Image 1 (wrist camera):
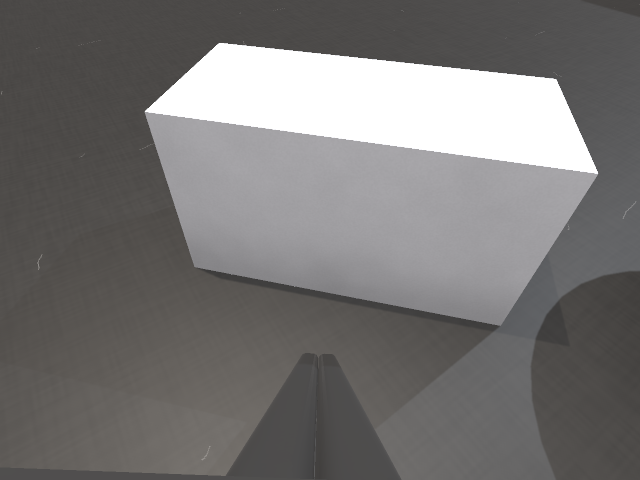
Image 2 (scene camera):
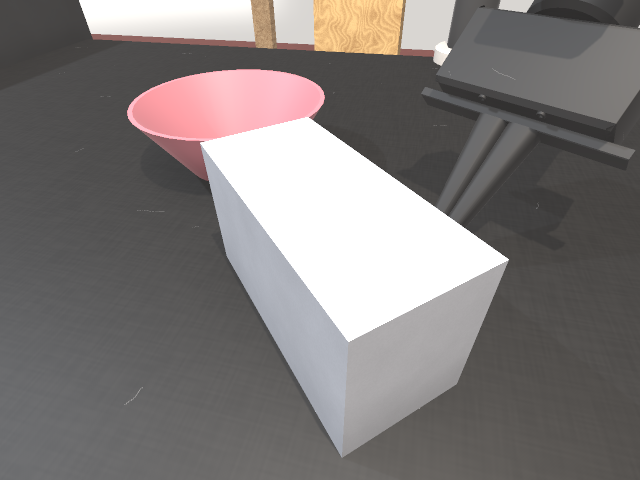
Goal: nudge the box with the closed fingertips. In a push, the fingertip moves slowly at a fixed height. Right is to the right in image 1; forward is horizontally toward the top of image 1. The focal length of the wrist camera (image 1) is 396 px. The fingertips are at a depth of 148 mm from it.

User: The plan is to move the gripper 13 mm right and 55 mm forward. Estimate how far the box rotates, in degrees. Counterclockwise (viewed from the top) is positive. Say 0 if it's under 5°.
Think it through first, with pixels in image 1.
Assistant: The push goes from [318, 365] to [345, 256].
In image 1, it goes mostly up.
The center of mass is at [357, 182]. Projected to the push's height, it's at [351, 237].
The push's line passes through the center of mass.
Pushing up, through the center of mass, slides it with almost no turn.
Answer: 0

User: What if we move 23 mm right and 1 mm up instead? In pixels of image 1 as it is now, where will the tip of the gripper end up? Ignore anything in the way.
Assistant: [379, 365]

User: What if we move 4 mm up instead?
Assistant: [318, 360]
